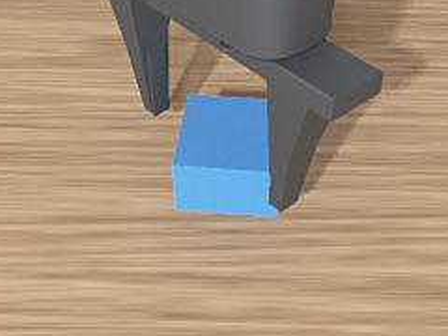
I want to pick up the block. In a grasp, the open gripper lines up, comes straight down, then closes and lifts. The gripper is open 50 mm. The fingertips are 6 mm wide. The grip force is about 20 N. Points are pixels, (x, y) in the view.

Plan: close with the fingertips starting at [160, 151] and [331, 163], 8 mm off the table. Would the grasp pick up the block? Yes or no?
Yes
